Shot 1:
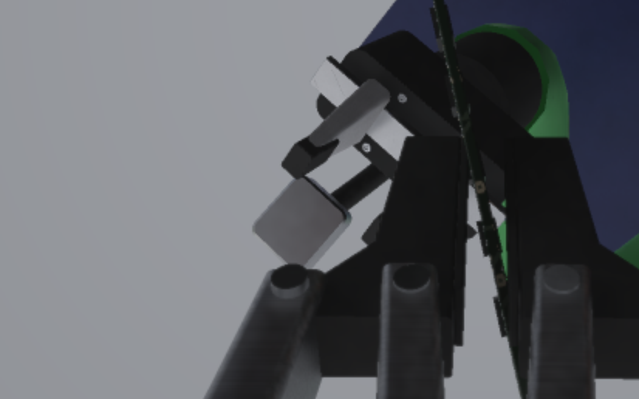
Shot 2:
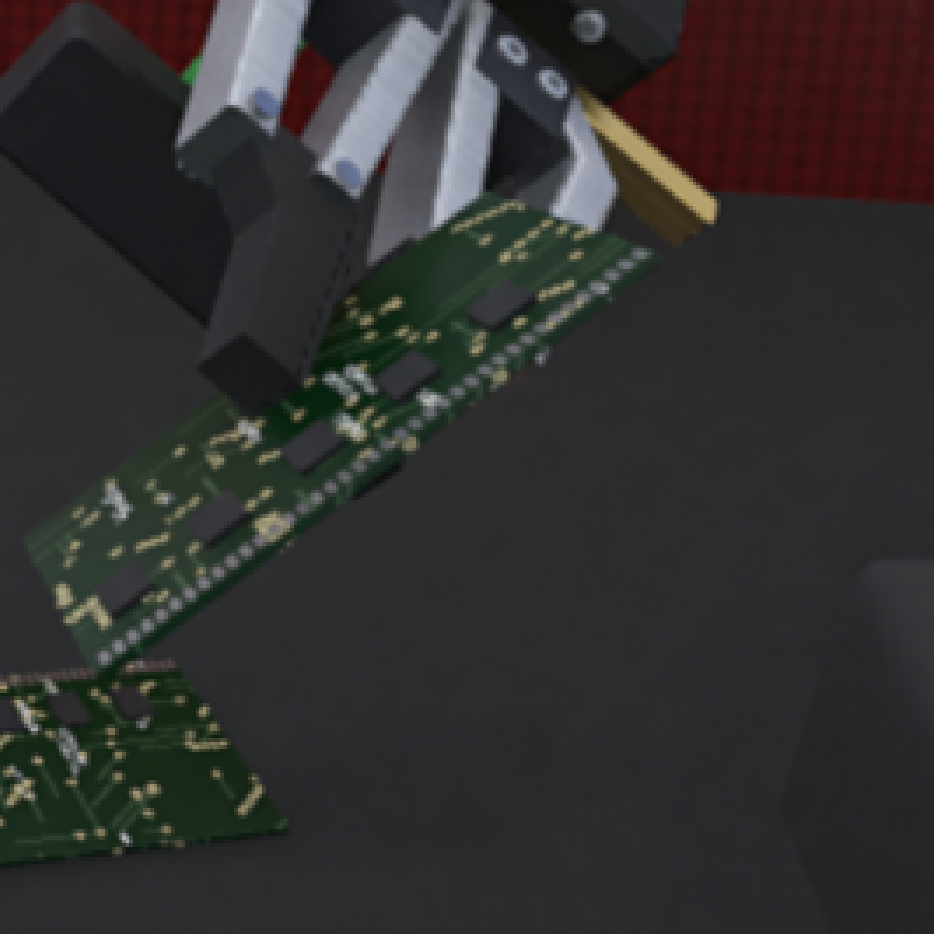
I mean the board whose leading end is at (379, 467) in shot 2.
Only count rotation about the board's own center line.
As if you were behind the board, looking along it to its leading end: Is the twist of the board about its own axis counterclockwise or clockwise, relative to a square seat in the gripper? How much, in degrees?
counterclockwise, 13.1°
